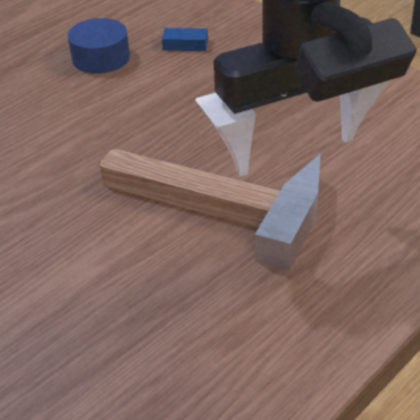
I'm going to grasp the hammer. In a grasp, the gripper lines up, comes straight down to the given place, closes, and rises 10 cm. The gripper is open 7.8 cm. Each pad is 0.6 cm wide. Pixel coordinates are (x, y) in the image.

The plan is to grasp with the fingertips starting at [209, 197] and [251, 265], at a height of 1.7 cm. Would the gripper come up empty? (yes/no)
yes
